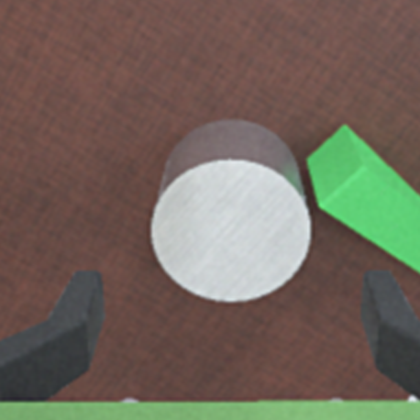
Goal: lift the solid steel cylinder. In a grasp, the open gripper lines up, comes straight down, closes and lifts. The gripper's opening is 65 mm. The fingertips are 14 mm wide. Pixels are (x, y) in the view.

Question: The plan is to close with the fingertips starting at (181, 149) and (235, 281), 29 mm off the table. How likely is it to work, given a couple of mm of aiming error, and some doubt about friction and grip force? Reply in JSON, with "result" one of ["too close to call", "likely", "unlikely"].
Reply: {"result": "too close to call"}
